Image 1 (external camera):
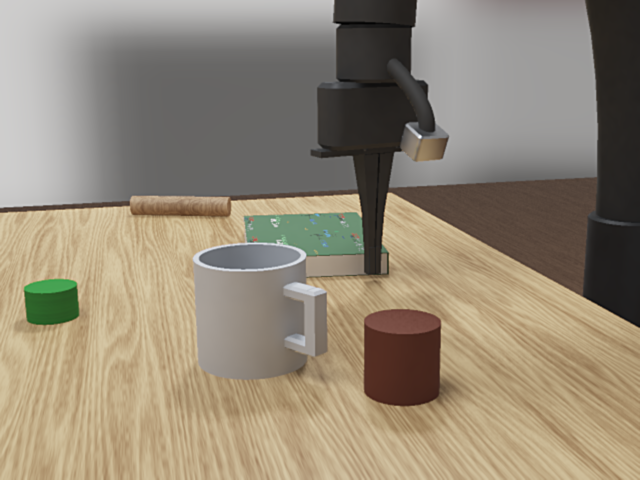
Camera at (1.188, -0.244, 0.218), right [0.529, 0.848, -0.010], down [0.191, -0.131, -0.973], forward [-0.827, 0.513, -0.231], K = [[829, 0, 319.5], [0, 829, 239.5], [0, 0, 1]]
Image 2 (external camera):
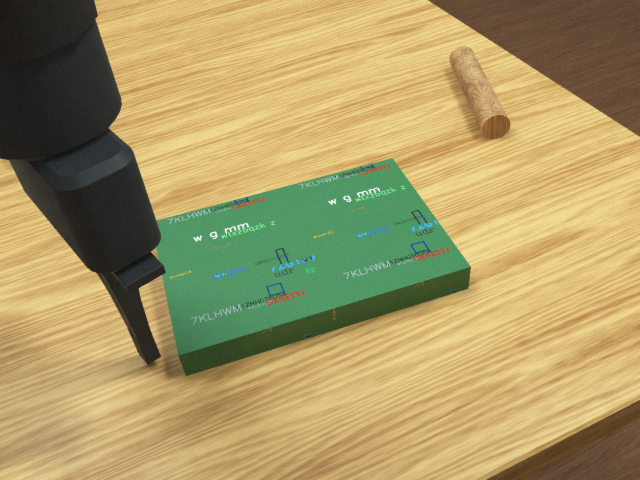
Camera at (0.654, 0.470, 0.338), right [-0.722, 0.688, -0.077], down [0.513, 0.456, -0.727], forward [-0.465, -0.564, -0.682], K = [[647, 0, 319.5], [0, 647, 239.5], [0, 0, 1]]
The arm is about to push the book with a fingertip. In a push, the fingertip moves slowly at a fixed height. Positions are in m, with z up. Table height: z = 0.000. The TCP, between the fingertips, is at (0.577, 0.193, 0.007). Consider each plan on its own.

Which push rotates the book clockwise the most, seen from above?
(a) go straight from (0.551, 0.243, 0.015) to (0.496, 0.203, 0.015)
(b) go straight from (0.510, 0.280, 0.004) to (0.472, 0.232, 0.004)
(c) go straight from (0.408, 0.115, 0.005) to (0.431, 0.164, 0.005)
(a)

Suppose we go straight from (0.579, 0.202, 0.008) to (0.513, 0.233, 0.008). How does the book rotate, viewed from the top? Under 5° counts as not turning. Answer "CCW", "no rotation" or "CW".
CCW

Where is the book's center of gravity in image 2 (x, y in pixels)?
(302, 253)

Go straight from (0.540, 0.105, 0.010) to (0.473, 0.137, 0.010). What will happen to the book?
It slides, and turns clockwise by about 10° (seen from above).

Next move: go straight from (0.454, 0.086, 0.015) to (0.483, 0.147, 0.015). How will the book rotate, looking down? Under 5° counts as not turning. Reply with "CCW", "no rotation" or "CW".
CCW

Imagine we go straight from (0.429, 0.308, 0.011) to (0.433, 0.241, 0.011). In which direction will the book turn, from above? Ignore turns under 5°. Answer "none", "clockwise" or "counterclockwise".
counterclockwise

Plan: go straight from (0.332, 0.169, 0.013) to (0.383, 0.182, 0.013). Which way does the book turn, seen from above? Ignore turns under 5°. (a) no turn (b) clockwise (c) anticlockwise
b

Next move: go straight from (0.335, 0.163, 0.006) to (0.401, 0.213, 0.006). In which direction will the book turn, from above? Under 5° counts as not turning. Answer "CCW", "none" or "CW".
CW

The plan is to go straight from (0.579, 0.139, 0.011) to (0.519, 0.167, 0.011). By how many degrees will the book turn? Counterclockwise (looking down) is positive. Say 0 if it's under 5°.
0

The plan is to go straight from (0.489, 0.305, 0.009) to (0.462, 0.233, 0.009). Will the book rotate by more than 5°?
No

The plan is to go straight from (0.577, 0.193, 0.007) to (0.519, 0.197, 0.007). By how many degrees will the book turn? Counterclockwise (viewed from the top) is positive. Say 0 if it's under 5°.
0

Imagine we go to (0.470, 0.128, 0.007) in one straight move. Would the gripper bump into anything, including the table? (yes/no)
yes
